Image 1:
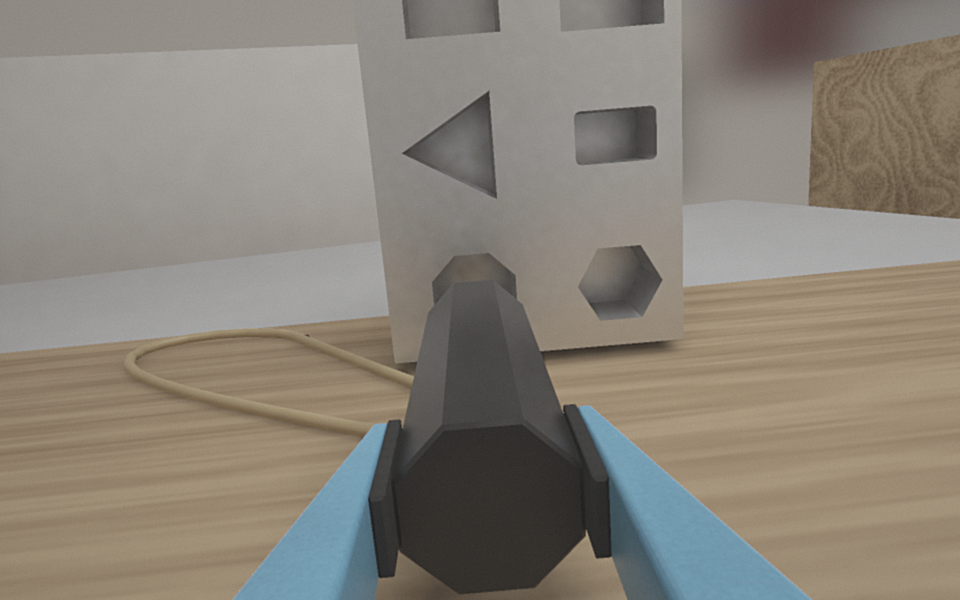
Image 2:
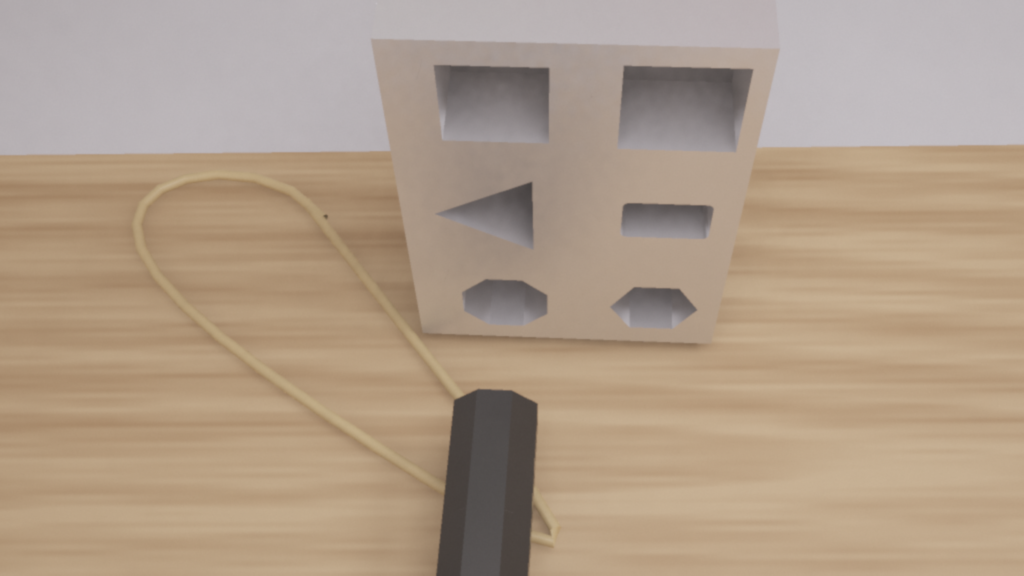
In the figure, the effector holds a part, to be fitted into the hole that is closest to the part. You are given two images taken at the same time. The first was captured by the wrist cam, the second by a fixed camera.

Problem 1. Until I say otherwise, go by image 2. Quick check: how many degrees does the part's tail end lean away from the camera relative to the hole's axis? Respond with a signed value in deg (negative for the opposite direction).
0
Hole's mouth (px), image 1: (475, 295)
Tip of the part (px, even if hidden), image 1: (477, 326)
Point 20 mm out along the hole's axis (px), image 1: (476, 309)
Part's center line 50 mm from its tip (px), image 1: (481, 389)
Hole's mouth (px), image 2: (505, 303)
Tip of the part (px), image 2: (496, 408)
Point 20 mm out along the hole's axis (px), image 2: (501, 352)
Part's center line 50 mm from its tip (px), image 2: (485, 553)
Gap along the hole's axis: 41.2 mm
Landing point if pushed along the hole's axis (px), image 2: (504, 302)
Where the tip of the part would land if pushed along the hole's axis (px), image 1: (474, 295)
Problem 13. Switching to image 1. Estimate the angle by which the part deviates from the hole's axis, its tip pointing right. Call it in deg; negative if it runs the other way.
0
